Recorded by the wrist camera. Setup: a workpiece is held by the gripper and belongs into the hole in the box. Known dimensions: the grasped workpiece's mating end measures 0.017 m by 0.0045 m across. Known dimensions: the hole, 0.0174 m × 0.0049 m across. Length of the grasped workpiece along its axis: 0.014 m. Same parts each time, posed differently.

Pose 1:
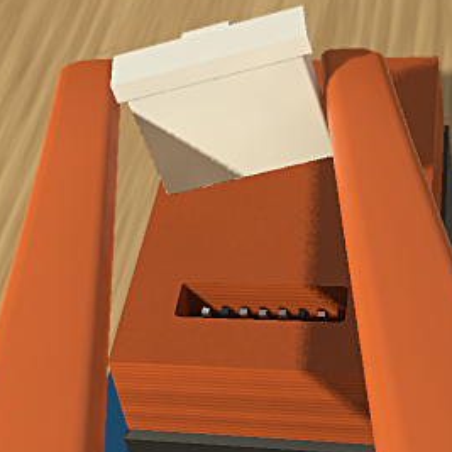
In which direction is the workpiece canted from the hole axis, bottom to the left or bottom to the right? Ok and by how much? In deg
8 degrees right

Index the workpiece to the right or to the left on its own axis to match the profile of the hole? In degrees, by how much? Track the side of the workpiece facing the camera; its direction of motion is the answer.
11 degrees left

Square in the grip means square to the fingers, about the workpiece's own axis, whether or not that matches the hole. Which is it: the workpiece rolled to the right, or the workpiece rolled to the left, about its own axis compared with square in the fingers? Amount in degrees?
1 degree left
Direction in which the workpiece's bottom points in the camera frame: [0.35, 0.81, 0.47]
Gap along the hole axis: 16 mm

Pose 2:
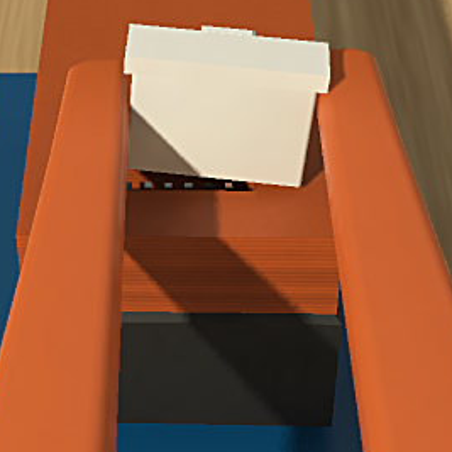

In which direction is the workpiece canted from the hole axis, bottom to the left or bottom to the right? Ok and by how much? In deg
5 degrees left

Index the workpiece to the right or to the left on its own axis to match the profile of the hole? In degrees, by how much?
4 degrees right

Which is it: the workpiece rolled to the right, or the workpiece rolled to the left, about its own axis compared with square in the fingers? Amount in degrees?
4 degrees left
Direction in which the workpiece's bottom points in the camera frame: [-0.03, 0.80, 0.59]
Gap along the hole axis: 1 mm

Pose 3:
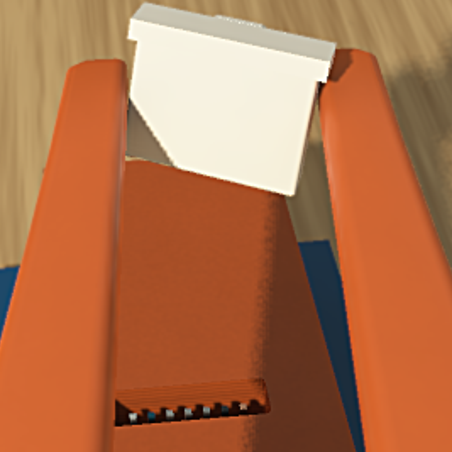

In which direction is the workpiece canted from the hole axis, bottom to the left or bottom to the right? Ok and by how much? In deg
10 degrees left

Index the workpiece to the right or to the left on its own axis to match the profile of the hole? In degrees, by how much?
21 degrees right

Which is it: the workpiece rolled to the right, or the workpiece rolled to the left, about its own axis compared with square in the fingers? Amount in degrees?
13 degrees left
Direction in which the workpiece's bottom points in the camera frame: [-0.11, 0.92, 0.37]
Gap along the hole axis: 31 mm
